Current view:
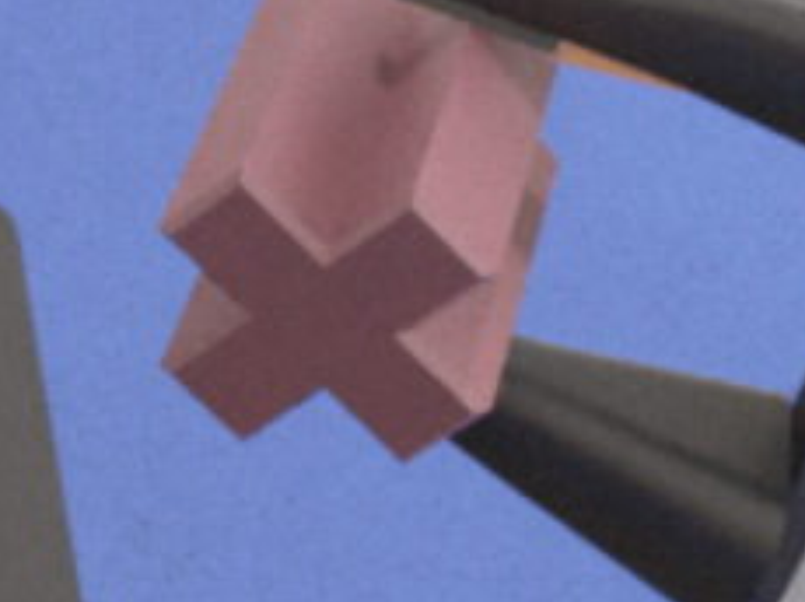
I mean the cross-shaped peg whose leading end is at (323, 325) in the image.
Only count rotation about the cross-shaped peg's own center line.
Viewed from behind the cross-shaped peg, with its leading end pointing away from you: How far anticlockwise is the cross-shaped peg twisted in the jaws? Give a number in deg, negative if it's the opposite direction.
28
